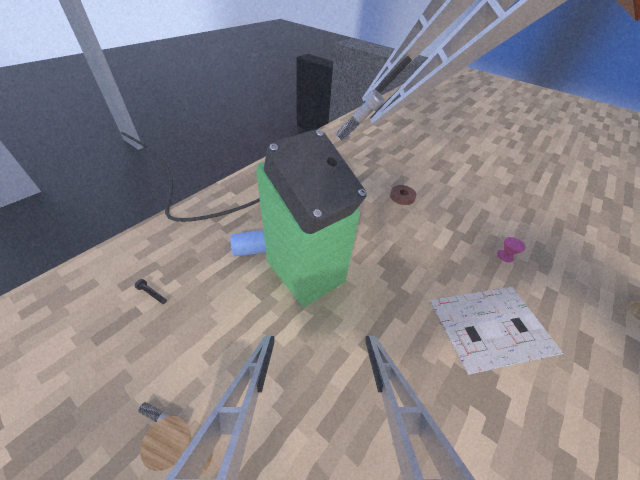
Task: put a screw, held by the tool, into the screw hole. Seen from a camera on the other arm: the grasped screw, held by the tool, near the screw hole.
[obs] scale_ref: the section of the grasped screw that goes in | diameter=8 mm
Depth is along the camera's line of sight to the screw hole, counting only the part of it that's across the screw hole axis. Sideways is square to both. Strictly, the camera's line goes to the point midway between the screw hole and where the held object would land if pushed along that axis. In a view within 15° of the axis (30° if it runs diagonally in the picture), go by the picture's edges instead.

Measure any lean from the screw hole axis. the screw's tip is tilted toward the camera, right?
yes

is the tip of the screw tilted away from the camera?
no

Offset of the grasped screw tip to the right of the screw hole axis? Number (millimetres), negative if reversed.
-3.3

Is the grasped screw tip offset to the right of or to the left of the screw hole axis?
Left

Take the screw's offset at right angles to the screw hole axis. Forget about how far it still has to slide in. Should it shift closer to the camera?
Yes

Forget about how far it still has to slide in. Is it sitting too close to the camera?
No

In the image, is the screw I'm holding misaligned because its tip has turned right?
No

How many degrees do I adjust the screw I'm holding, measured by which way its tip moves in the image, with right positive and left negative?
16°

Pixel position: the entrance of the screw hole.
(331, 161)

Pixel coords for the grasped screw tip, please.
(340, 136)

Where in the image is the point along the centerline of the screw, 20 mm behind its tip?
(358, 117)

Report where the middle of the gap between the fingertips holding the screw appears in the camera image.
(368, 111)

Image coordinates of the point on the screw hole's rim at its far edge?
(333, 158)

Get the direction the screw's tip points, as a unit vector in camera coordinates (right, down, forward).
[-0.60, 0.42, 0.68]

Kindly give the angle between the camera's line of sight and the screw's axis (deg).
63

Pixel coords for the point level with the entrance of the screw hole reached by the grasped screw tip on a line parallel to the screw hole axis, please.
(329, 158)
